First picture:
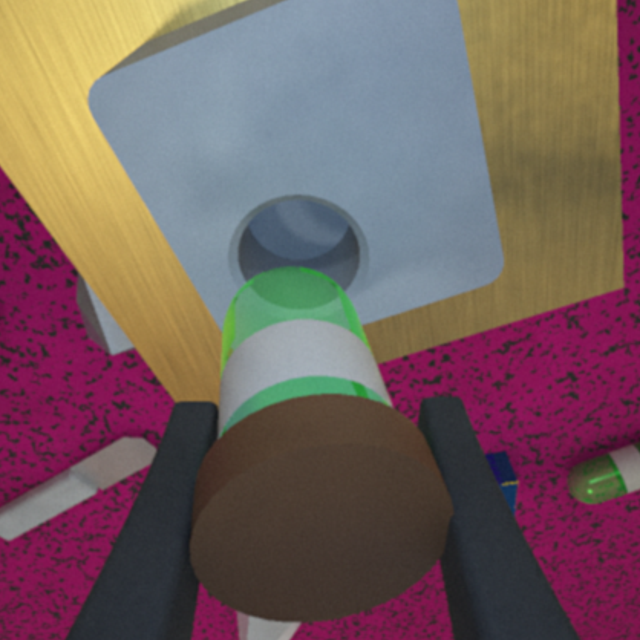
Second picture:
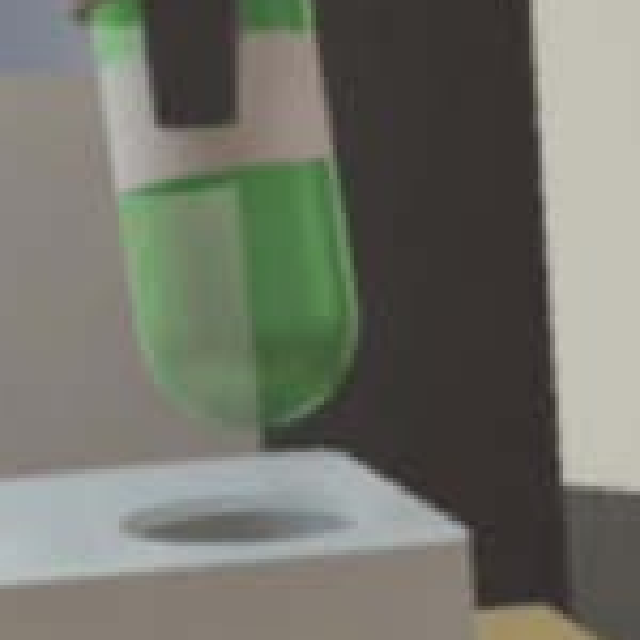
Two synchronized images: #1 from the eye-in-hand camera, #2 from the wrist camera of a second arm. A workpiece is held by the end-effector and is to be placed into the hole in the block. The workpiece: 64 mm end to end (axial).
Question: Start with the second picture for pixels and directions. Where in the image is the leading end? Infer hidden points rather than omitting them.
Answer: (262, 426)
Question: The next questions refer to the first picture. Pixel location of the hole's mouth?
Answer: (299, 262)
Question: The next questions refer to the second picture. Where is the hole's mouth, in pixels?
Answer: (245, 516)
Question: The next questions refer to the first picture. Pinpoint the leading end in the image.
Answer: (287, 303)
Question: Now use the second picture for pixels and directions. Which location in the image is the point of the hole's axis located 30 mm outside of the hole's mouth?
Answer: (226, 282)
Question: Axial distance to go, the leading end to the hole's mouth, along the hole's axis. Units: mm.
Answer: 12.0 mm
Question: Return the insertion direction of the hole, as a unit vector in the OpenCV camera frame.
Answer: [0.09, 0.99, 0.07]
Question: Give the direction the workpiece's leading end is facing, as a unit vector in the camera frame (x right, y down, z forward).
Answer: [0.14, 0.99, -0.04]
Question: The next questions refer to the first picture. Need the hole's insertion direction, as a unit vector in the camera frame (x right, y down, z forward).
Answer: [-0.08, -0.61, 0.79]
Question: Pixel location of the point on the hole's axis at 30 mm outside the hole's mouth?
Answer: (301, 338)
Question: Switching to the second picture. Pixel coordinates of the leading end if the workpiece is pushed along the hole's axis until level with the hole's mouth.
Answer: (270, 520)
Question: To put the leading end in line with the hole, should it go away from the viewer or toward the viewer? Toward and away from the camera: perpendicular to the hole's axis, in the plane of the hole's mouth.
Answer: Away
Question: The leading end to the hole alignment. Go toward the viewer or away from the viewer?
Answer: Away
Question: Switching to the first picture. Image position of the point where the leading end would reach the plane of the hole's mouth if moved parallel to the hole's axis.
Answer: (287, 276)
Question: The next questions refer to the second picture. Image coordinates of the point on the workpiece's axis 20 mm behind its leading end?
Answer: (238, 267)
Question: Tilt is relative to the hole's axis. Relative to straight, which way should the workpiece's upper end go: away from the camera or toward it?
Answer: Its upper end should go toward the camera.
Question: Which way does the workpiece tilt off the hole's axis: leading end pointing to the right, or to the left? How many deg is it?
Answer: 4° right
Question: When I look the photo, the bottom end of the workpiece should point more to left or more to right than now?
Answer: left
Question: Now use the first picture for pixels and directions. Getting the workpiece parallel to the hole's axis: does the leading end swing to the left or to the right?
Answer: Right
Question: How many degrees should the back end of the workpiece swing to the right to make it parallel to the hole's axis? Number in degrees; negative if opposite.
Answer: -5
